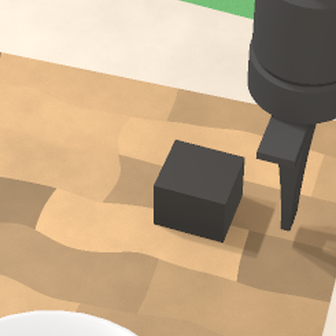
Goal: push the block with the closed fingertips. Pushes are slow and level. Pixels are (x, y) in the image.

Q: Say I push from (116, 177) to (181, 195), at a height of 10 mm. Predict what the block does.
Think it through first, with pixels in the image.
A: In the image, it goes mostly right.
The center of mass is at (199, 190). Projected to the push's height, it's at (198, 199).
The push's line passes through the center of mass.
Pushing right, through the center of mass, slides it with almost no turn.
Answer: It slides along with almost no turn.
